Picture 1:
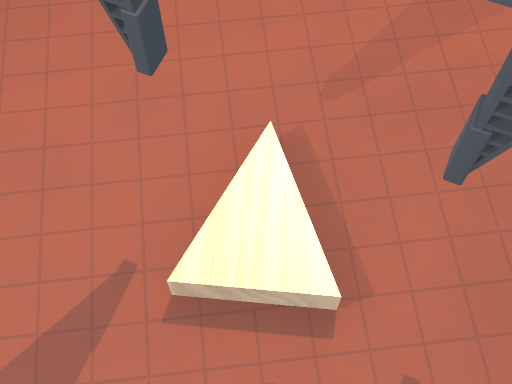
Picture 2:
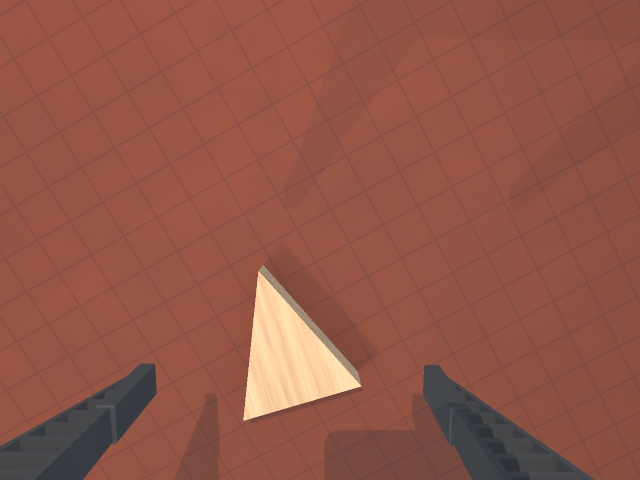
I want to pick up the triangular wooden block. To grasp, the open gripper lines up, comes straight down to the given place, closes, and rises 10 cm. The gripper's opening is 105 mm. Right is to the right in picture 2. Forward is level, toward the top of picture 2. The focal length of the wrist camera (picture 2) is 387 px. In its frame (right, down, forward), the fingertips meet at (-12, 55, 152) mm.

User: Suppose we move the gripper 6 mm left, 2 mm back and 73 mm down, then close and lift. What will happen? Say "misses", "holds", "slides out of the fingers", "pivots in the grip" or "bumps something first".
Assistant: holds

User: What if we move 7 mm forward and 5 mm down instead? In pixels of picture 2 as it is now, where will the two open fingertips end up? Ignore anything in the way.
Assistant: (161, 355) and (420, 357)

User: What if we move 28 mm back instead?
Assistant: (159, 446) and (421, 447)

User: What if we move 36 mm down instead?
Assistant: (186, 344) and (403, 345)

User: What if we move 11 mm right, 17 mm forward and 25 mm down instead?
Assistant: (202, 316) and (433, 317)
